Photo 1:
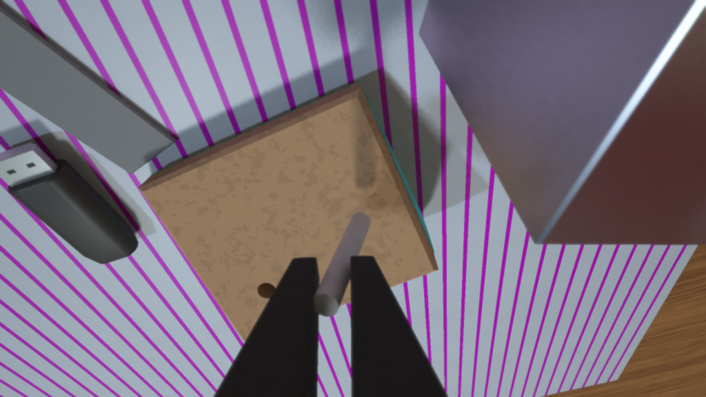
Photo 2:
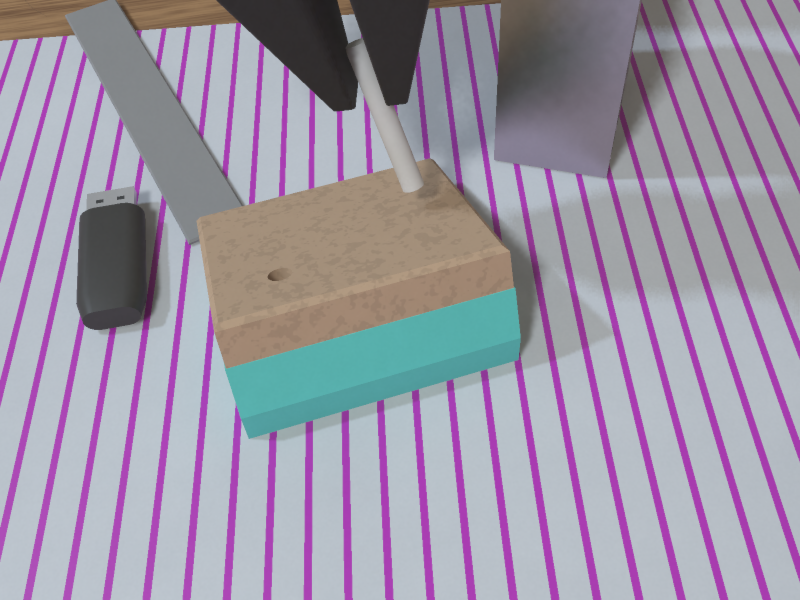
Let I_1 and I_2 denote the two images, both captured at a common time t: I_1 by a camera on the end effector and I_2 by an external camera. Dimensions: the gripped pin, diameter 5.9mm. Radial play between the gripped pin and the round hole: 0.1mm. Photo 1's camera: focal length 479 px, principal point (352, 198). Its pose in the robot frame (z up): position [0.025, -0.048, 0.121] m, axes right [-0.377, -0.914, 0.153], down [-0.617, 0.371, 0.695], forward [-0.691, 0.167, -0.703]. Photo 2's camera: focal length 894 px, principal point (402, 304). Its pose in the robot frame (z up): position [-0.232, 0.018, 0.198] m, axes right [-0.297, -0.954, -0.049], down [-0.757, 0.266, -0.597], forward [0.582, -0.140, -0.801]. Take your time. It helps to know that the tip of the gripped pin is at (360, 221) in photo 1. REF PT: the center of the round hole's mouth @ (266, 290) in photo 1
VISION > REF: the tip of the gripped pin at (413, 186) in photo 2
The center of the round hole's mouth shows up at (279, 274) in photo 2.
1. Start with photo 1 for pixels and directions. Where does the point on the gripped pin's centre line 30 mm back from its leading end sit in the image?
(335, 280)
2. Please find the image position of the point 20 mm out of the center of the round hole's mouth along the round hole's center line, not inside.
(255, 331)
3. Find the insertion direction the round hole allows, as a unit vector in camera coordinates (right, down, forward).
[0.00, -0.41, 0.91]
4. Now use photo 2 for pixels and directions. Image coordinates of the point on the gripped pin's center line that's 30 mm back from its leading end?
(370, 79)
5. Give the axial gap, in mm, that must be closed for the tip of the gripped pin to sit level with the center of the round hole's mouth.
7.1 mm
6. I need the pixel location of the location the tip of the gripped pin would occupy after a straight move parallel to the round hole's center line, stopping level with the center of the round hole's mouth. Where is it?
(417, 211)
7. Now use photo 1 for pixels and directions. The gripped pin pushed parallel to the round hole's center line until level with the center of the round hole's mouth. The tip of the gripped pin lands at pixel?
(360, 210)
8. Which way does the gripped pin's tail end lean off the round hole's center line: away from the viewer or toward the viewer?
Away
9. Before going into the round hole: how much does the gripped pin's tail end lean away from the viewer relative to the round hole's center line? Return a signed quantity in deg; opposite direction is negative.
2.3
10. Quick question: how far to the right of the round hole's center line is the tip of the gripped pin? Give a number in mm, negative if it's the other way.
25.1
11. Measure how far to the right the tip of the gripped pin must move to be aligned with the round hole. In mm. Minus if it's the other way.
-25.1
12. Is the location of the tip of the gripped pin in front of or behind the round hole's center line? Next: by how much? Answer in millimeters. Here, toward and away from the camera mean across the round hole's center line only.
In front, 33.4 mm
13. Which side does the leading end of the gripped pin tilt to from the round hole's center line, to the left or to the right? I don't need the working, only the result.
Right
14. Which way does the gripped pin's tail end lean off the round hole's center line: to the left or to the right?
Left
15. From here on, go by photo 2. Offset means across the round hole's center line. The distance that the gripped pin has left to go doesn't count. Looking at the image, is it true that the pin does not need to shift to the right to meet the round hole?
Yes
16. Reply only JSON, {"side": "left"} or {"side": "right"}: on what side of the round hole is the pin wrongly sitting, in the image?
{"side": "right"}
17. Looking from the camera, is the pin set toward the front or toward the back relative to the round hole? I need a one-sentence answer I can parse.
It is set toward the back.
